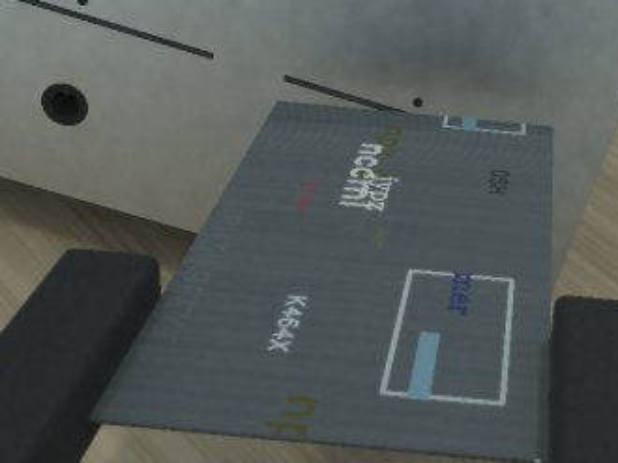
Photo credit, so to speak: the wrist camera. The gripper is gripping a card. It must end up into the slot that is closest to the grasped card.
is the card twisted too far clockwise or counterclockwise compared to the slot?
counterclockwise
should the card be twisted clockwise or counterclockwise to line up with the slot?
clockwise
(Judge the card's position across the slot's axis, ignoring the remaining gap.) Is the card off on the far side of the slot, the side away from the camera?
No
